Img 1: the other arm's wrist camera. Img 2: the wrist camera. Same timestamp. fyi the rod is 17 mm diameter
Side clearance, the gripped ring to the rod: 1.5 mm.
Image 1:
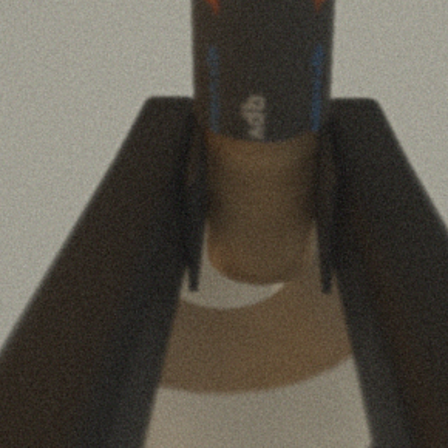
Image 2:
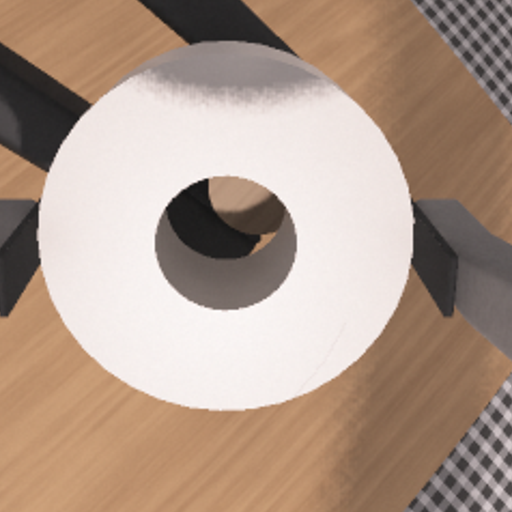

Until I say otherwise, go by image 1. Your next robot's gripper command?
Move the gripped ring 5.6 mm right and 2.7 mm away from the camera. Then guide it straight on.
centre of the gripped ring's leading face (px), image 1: [225, 266]
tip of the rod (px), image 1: [260, 252]
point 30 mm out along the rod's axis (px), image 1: [258, 393]
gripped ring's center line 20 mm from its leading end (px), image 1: [226, 363]
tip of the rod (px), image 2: [259, 186]
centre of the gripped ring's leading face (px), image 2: [225, 202]
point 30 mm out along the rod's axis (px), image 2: [268, 244]
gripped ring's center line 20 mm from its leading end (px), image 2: [225, 241]
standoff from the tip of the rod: 0.8 mm
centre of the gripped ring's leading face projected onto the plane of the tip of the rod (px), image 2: [225, 201]
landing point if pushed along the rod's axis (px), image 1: [225, 262]
